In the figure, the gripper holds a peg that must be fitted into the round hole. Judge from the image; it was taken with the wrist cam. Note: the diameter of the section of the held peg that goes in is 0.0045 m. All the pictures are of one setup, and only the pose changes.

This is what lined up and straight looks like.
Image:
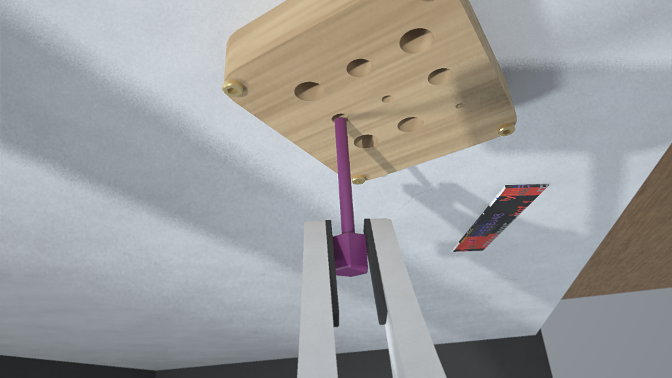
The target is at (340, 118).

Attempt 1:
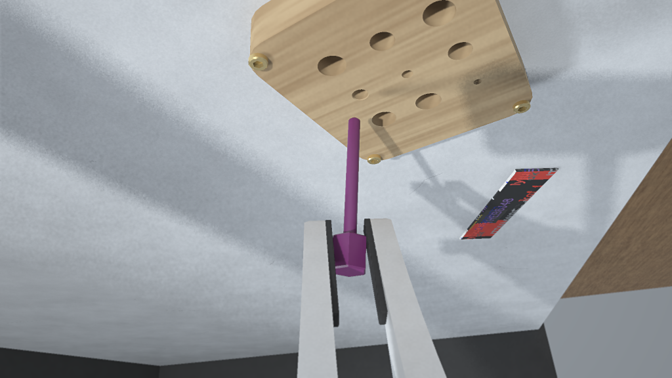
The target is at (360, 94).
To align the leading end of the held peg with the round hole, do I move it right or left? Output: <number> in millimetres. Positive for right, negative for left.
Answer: 3

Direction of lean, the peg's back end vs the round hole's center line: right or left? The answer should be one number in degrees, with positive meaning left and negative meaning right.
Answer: 6

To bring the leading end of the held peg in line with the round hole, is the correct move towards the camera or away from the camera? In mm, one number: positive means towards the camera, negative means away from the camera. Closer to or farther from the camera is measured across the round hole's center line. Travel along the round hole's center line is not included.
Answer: 1

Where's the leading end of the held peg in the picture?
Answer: (354, 119)

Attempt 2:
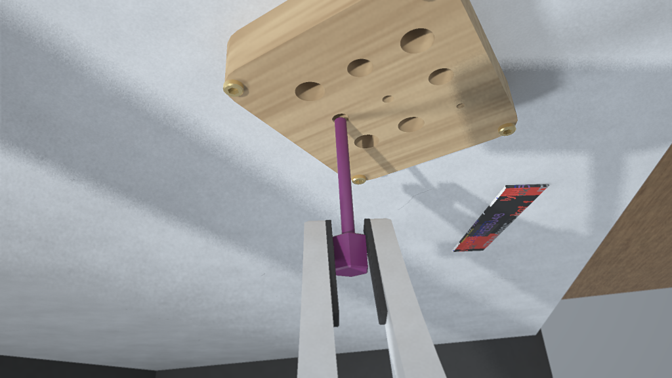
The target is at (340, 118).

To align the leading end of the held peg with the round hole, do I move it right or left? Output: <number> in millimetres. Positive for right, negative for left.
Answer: 0

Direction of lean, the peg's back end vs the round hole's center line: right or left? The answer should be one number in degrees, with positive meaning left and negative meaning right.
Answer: 0

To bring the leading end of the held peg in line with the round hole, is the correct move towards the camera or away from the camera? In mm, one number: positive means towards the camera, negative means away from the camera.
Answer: 0

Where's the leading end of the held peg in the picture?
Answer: (340, 119)

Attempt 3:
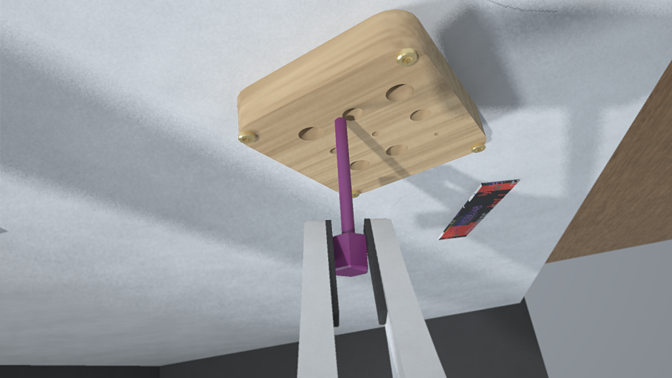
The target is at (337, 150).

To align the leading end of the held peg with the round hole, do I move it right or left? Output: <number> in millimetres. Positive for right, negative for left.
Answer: -3

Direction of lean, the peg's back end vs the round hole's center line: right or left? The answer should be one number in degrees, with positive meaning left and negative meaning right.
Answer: 4

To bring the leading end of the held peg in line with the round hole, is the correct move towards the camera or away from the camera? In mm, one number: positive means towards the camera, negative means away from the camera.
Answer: -29

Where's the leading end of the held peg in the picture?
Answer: (340, 119)

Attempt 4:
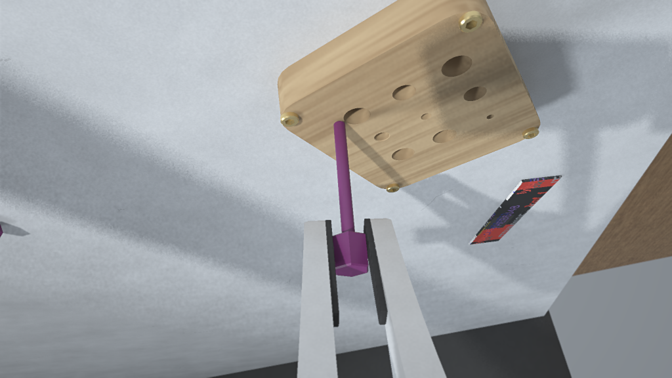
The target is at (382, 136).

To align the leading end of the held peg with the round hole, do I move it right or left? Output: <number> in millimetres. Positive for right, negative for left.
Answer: 15

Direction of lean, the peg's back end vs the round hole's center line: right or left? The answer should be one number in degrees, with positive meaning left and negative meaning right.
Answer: 4

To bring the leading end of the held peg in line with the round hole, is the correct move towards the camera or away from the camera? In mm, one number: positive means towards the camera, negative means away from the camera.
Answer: -16

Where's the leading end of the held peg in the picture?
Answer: (339, 123)

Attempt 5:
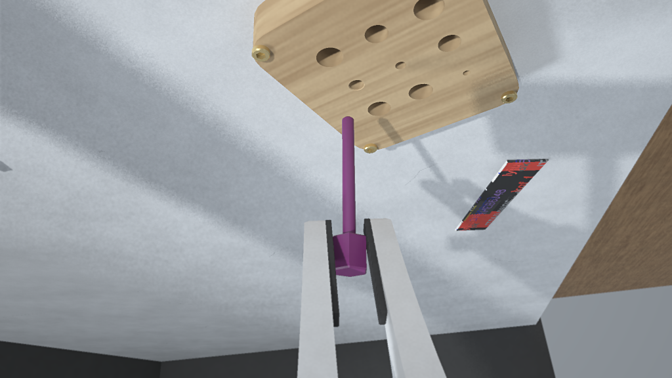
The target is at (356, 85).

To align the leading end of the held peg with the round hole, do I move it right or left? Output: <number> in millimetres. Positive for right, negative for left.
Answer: 4

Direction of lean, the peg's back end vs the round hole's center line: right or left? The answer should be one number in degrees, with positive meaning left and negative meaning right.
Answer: 3

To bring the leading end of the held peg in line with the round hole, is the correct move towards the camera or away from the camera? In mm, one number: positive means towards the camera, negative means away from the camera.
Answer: -7

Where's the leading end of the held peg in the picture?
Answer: (347, 118)

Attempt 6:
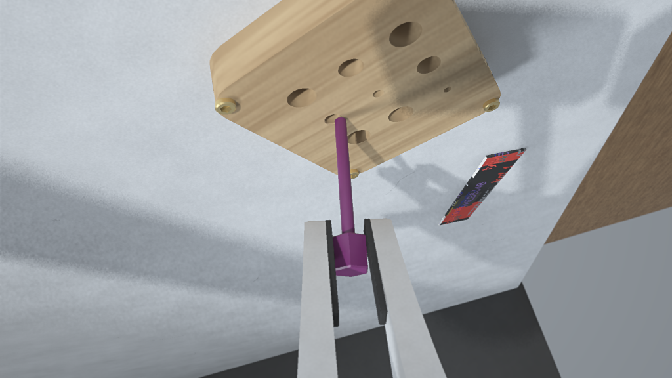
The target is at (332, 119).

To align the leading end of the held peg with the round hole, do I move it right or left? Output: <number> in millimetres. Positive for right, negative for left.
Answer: -3

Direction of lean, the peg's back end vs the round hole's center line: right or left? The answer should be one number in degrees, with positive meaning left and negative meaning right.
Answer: 10

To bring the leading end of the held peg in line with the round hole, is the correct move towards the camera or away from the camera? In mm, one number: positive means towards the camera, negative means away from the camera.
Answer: 1

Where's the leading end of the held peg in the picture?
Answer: (340, 119)

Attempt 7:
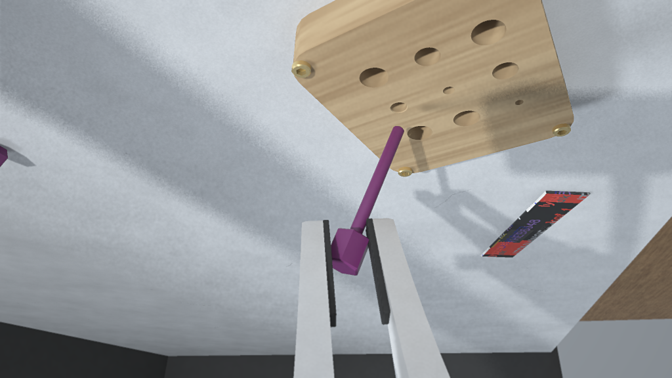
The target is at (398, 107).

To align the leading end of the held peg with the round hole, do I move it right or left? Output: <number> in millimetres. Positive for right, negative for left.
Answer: 0

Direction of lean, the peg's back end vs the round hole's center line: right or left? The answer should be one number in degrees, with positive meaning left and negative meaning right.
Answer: 20

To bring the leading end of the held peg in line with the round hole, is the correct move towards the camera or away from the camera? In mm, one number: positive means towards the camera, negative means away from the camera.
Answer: 1

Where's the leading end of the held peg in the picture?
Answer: (399, 128)
